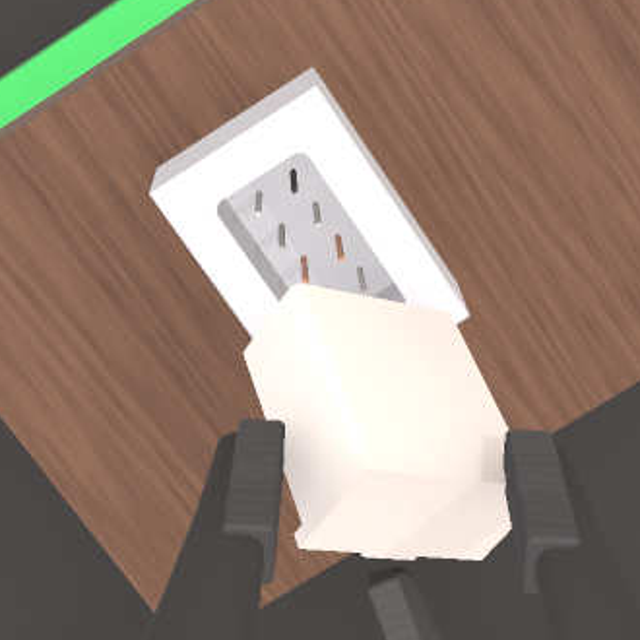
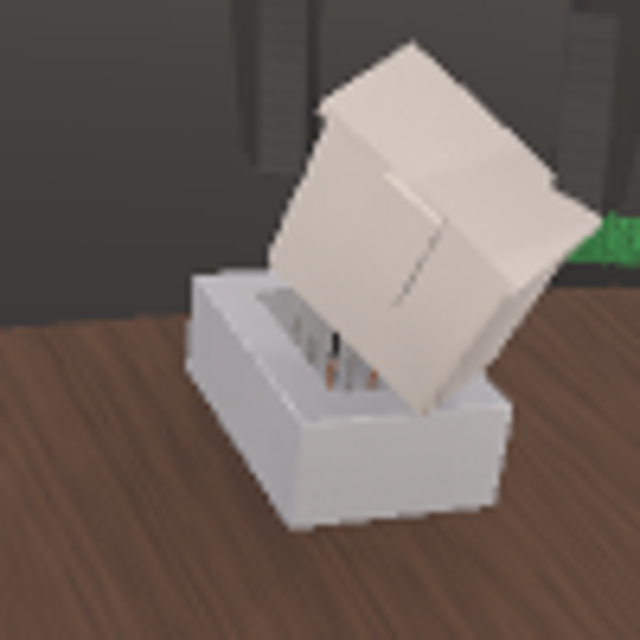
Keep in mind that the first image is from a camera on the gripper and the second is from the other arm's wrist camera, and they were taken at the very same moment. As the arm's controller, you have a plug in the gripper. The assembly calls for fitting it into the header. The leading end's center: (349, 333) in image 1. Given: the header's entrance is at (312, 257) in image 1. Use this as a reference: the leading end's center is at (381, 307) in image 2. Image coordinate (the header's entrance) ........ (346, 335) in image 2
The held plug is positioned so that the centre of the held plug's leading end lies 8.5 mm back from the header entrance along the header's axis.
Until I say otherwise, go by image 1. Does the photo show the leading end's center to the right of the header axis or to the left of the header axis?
Right
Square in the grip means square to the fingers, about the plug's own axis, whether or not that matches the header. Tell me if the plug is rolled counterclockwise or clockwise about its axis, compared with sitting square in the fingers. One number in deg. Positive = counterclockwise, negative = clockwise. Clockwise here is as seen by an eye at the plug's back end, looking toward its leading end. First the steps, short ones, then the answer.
Across its leading end, its midline runs from (321, 368) to (377, 296)
Square in the fingers, that would run from (347, 366) to (350, 297)
So it's rolled about 31° clockwise
Answer: -31
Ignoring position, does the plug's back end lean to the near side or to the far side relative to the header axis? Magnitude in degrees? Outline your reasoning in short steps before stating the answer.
If it were straight, the plug would be seen about 22° from end-on
It's seen about 53° from end-on
Its back end leans 53 - 22 = 31° to the far side, so its leading end points to the near side
Answer: 31° to the far side
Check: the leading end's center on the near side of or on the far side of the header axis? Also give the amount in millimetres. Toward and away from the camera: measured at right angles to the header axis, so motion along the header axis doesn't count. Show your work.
Image 1: leading end at (349, 333), header at (312, 257)
Image 2: leading end at (381, 307), header at (346, 335)
Let g be the gap along the axis, d the offset away from image 1's camera, and s the offset to the right in image 1
s ≈ 3.7 mm
In image 1 it looks 10.7 mm out along the axis: 0.32 g + 0.95 d - 0.03 s = 10.7
In image 2 it looks 3.8 mm out along the axis: 0.9 g - 0.44 d = 3.8
Solving: g = 8.4 mm, d = 8.5 mm
Answer: 8.5 mm to the far side
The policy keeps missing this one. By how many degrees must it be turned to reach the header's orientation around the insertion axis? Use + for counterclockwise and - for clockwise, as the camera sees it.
-30°
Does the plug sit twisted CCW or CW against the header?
It sits twisted 30° CCW.
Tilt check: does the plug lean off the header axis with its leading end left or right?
Left
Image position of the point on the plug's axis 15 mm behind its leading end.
(386, 420)
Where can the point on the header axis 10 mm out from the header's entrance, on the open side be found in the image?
(314, 281)
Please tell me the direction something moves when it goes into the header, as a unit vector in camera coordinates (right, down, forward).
[-0.03, -0.25, 0.97]
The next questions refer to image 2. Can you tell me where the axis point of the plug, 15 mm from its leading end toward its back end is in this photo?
(421, 237)
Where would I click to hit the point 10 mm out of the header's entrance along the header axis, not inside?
(355, 262)
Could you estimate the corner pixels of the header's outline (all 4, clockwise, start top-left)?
(253, 291), (358, 284), (446, 383), (332, 393)
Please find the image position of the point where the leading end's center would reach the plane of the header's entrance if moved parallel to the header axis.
(372, 370)
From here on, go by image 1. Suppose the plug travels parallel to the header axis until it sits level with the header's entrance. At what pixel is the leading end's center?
(345, 310)
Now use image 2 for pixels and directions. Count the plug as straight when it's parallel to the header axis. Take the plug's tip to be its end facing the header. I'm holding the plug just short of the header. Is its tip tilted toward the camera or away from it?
Away from the camera.
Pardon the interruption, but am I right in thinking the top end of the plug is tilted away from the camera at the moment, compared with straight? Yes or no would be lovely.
No
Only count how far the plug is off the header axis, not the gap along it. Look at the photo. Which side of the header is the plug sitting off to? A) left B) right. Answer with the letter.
B
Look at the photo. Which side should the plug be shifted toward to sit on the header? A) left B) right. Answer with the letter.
A
